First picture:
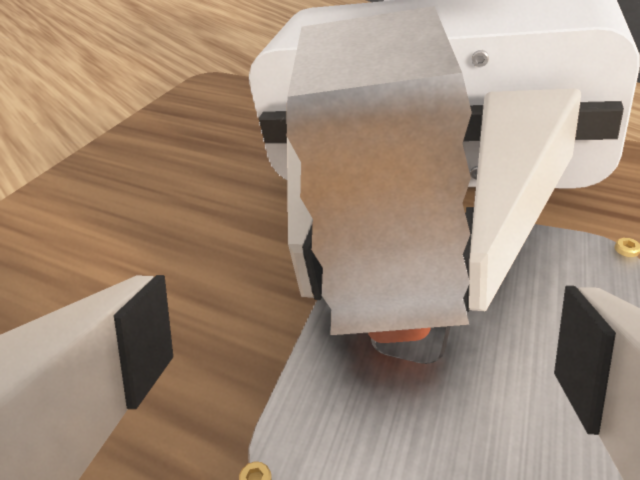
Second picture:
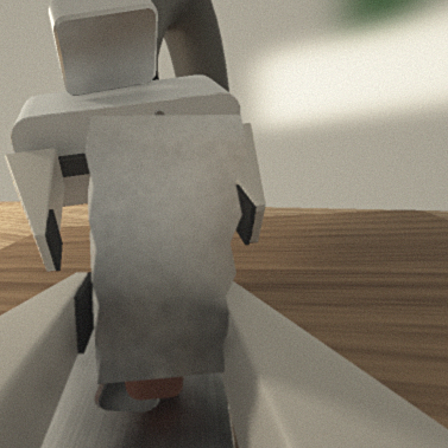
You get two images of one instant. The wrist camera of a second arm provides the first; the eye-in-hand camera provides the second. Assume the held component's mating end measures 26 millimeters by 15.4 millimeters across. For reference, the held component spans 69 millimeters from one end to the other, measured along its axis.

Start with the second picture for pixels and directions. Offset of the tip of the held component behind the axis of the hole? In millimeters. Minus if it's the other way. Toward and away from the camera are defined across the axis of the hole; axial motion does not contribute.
-1.2
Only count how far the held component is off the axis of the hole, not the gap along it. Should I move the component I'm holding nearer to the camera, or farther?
I should move it farther.
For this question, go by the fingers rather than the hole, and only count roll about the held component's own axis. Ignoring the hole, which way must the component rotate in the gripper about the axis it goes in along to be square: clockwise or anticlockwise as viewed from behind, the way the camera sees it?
clockwise
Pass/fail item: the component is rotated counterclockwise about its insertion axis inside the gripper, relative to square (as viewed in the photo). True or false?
True
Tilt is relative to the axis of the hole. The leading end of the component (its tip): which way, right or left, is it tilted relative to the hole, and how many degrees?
Left, 6°
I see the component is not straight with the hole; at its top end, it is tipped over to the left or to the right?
It is tipped to the right.
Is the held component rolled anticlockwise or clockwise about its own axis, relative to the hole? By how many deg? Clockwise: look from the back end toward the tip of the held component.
anticlockwise, 17°
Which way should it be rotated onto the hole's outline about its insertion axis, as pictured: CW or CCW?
CW
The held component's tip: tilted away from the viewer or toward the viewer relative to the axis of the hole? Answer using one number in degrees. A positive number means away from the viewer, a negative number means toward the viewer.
+1
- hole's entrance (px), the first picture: (415, 316)
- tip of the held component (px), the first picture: (396, 305)
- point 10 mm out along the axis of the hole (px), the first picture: (417, 288)
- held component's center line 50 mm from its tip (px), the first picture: (378, 135)
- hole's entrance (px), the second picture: (132, 374)
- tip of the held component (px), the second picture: (148, 368)
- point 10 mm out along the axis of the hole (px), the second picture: (128, 346)
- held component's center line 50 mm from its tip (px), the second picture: (149, 200)
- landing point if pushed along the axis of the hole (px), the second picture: (149, 375)
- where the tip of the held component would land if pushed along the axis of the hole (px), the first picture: (396, 311)
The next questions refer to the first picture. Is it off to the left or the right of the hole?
left
